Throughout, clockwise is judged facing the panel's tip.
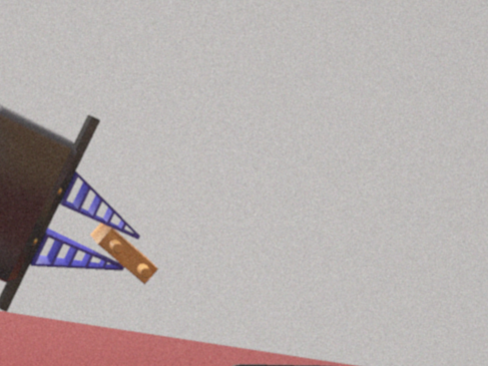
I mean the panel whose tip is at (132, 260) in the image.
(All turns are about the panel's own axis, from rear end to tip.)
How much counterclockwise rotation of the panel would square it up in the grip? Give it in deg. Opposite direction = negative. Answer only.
15.3

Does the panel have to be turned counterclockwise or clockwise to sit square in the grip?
Counterclockwise
